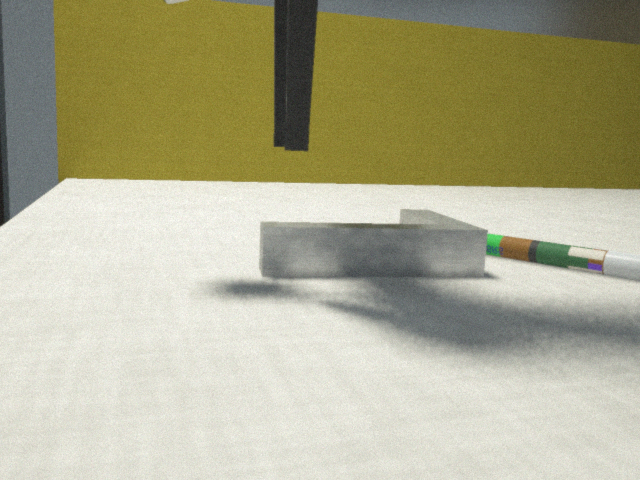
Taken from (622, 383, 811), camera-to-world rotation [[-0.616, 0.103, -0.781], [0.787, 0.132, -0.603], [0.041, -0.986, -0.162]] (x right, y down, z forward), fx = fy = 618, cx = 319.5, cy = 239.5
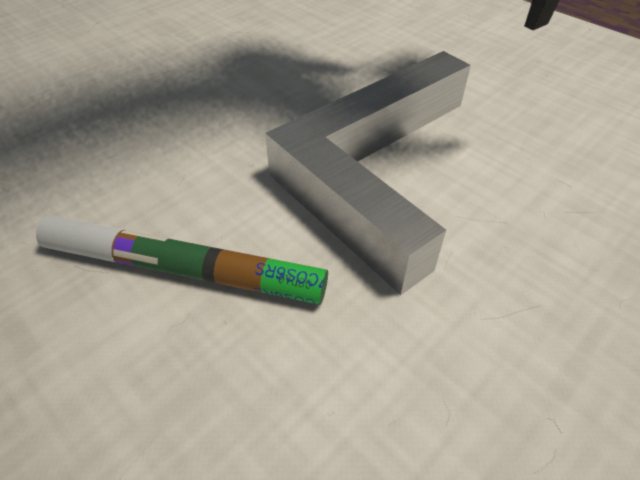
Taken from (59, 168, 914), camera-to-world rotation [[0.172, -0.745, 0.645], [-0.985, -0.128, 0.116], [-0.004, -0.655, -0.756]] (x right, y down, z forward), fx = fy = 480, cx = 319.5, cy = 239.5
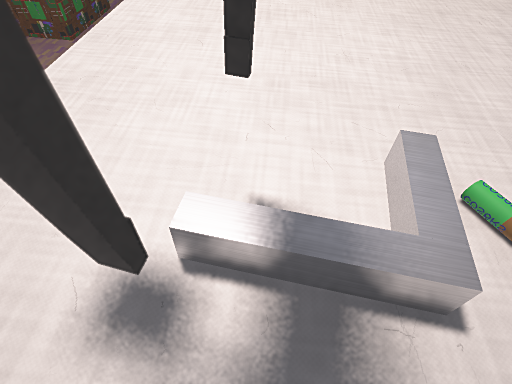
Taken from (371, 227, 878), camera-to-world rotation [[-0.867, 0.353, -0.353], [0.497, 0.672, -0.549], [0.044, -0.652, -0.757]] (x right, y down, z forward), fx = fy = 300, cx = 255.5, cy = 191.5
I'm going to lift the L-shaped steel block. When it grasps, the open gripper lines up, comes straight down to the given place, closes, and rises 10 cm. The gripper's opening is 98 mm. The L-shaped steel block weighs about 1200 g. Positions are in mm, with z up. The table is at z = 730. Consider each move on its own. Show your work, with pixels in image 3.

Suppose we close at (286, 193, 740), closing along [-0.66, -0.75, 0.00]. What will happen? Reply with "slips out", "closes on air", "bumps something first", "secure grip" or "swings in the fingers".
Open fingertips: (355, 372) and (352, 192)
Their height above the table: 10 mm
Way in: clear.
The fingers overlap it by 20 mm from their tips.
Width at the pads: 22 mm
Once gripped, the pads press on it head-on.
Weight: about 1200 g
Center of mass: (356, 228), 20 mm horizontally from the middle of where it's gripped
The pads can hold that.
Answer: secure grip

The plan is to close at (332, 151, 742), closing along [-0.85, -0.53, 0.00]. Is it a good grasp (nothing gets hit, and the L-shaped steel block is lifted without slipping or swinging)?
Open fingertips: (177, 320) and (275, 178)
Their height above the table: 12 mm
Way in: clear.
The fingers overlap it by 18 mm from their tips.
Width at the pads: 26 mm
Once gripped, the pads press on it about 15° from head-on.
Weight: about 1200 g
Center of mass: (356, 228), 67 mm horizontally from the middle of where it's gripped
That's more twist than the pads can resist.
Answer: No
